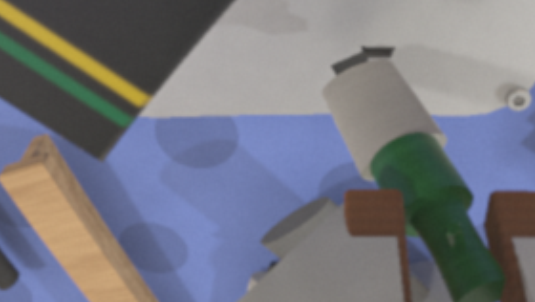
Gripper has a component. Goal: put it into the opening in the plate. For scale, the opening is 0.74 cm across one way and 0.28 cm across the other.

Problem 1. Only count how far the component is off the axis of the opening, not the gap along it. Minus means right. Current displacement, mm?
6 mm

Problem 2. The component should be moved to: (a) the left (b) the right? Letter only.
b

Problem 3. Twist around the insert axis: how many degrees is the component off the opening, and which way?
18.5°, counterclockwise

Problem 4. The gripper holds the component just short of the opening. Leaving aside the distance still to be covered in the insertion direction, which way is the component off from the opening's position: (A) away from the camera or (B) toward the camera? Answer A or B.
B

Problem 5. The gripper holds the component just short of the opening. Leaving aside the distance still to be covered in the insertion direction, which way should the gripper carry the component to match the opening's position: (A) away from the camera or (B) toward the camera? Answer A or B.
A

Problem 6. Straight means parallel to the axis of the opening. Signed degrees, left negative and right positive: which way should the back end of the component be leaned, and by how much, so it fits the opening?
-16.0°
